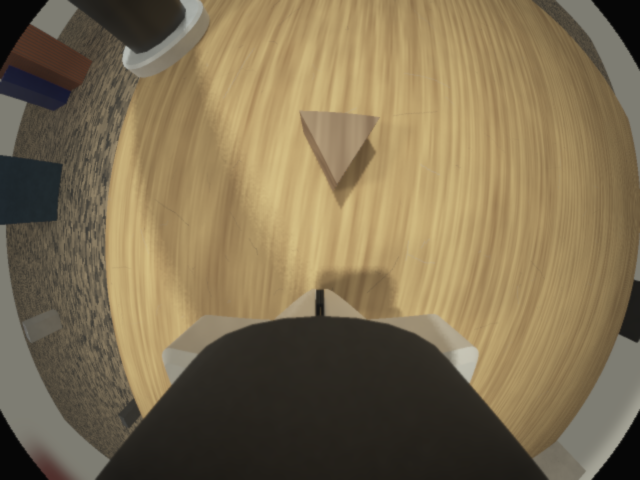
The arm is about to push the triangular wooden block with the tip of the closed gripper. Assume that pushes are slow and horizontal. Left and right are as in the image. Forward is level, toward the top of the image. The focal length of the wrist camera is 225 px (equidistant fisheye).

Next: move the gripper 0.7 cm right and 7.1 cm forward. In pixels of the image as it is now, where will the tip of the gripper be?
(332, 182)

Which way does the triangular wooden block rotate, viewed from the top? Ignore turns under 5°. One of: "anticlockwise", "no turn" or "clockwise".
no turn

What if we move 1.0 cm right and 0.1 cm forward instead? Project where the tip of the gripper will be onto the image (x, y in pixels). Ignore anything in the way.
(337, 299)

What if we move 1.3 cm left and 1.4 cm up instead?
(295, 310)
